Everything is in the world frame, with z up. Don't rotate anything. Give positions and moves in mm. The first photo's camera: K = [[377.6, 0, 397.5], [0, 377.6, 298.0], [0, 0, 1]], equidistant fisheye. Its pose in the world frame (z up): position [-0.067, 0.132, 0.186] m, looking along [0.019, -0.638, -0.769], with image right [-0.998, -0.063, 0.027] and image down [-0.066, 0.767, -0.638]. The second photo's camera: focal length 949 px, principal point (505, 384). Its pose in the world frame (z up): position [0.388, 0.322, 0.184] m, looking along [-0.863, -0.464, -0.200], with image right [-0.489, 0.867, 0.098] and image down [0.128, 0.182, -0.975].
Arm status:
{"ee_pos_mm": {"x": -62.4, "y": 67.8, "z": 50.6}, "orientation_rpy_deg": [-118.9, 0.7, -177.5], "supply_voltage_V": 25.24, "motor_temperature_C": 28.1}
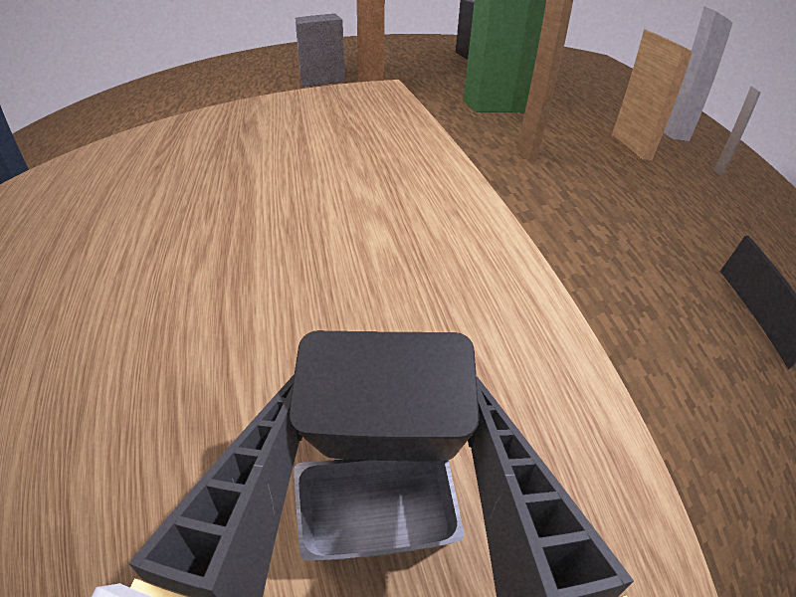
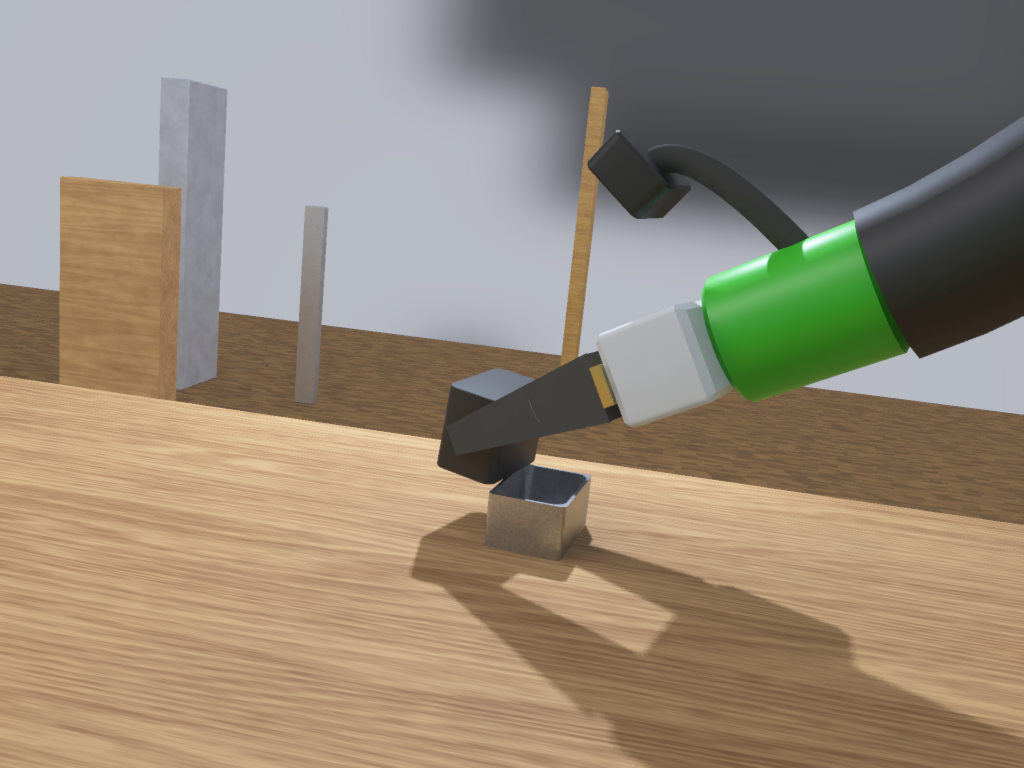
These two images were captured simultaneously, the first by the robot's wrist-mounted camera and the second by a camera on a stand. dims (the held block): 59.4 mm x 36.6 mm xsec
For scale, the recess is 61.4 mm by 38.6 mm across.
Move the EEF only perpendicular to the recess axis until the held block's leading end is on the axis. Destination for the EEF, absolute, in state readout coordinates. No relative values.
{"x": -60.0, "y": 104.9, "z": 50.6}
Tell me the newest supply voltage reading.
25.24 V
